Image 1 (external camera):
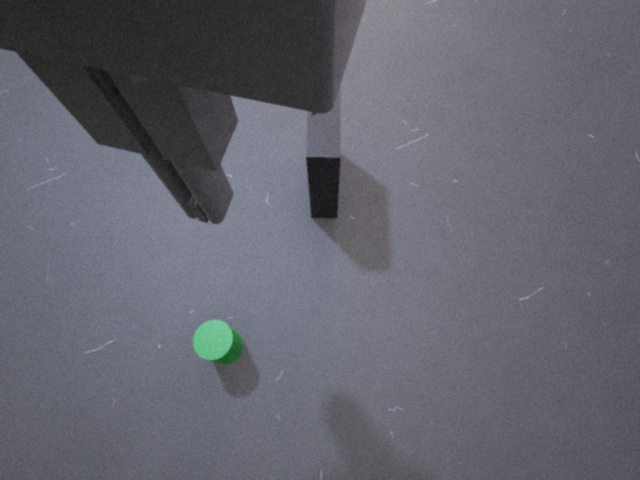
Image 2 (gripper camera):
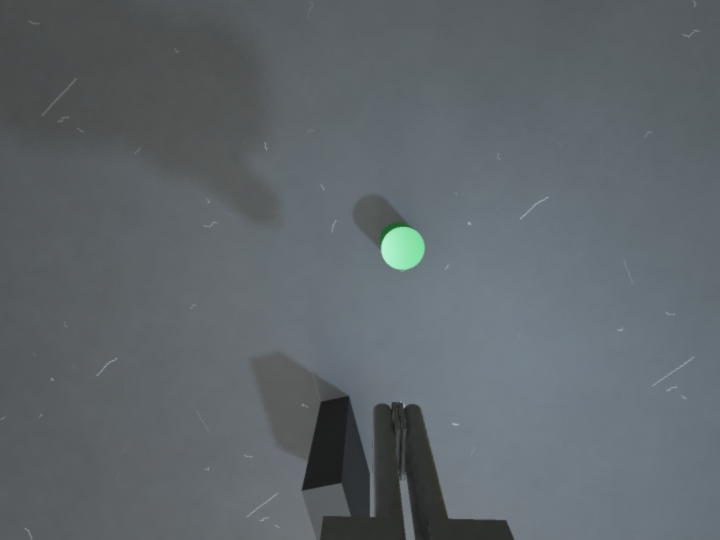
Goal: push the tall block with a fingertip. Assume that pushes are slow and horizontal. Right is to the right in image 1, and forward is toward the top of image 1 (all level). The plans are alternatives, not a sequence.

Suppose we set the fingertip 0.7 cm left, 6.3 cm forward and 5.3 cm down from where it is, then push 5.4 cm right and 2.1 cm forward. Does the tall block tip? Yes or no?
Yes

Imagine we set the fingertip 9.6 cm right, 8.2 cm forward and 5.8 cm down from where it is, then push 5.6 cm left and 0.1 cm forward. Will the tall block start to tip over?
Yes
